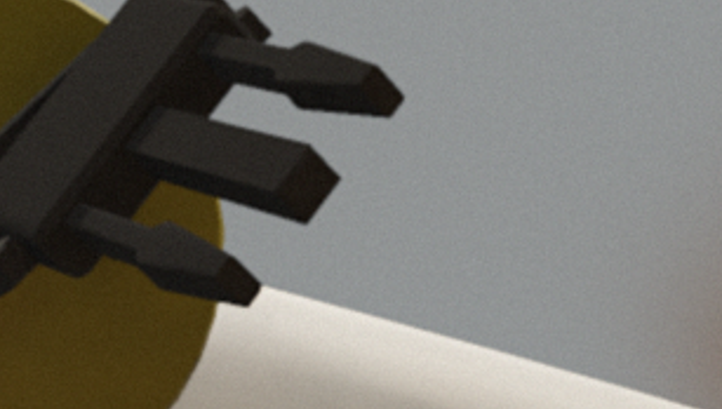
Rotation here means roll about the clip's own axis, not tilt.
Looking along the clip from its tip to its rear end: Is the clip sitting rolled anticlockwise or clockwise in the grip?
anticlockwise
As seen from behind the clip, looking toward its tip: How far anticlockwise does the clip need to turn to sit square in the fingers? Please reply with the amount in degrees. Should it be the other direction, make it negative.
8.1
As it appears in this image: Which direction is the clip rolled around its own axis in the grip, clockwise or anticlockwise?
anticlockwise
